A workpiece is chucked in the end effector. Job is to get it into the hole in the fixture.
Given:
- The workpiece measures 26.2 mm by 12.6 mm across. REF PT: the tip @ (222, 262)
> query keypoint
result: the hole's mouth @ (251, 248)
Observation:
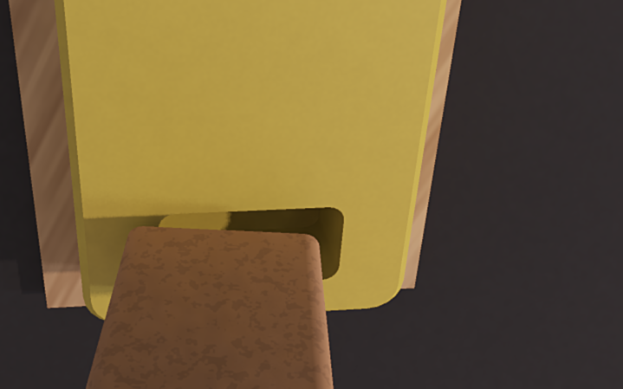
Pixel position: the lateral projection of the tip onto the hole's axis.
(254, 260)

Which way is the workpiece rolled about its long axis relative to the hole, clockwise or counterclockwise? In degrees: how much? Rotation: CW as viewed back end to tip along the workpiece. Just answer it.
0°

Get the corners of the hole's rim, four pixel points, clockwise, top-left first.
(157, 214), (345, 206), (338, 279), (160, 288)

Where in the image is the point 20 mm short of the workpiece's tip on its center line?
(213, 369)

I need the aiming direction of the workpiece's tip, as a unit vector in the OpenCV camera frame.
[0.06, -0.47, 0.88]

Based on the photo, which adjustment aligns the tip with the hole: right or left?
right

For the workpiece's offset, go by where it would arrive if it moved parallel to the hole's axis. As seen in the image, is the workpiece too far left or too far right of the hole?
Too far left

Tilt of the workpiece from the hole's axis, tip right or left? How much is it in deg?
right, 9°

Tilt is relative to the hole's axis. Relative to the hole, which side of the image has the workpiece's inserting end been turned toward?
Right

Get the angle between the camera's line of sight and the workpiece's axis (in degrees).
38°

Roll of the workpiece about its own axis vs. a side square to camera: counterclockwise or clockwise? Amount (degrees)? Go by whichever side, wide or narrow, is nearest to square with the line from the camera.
counterclockwise, 3°

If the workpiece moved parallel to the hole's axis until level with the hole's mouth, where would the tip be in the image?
(220, 249)

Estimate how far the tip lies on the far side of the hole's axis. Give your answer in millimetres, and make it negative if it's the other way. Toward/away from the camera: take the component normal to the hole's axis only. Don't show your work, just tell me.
-0.8

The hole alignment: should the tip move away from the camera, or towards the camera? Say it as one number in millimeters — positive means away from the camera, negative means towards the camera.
0.8

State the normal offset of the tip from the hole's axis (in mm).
4.4 mm
